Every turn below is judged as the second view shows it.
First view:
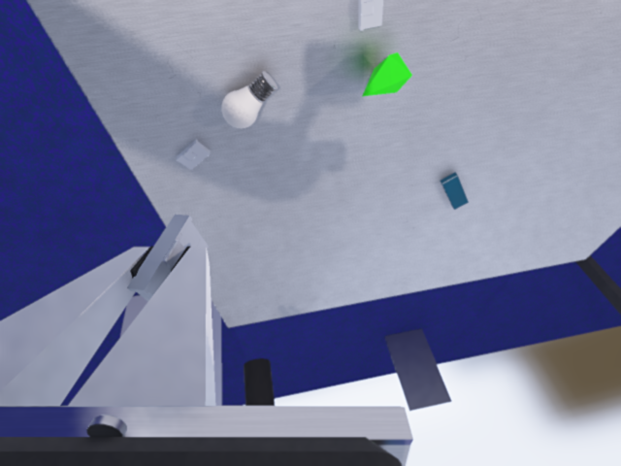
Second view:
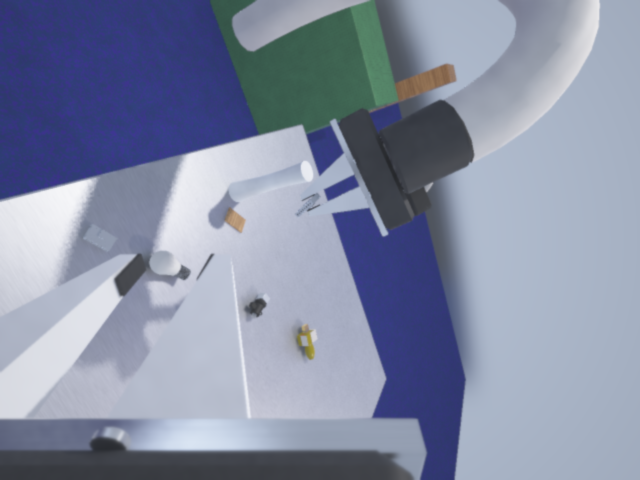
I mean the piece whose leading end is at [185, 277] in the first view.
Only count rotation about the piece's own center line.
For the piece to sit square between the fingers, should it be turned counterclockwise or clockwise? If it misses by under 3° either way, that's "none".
clockwise

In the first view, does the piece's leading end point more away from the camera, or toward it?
away
